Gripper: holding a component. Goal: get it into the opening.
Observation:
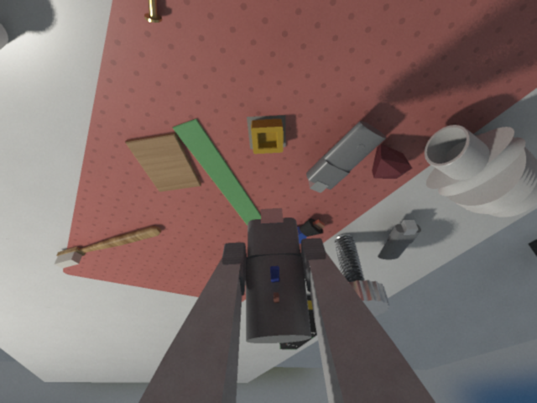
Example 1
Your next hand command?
It's lined up and straight, so push it straight in.

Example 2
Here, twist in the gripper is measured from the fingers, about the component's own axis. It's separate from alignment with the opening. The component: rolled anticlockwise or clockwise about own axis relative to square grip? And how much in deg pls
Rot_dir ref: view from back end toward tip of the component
0 degrees

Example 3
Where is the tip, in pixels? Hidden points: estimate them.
(271, 215)

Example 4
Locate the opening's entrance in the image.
(267, 140)

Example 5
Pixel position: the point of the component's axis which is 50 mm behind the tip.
(277, 320)

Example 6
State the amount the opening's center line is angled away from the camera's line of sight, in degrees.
35 degrees

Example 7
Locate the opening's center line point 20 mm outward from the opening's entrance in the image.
(268, 161)

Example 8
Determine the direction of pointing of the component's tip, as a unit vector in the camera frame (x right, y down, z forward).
[-0.04, -0.72, 0.69]

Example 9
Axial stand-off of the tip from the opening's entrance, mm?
61 mm

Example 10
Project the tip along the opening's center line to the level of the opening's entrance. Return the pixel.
(267, 140)
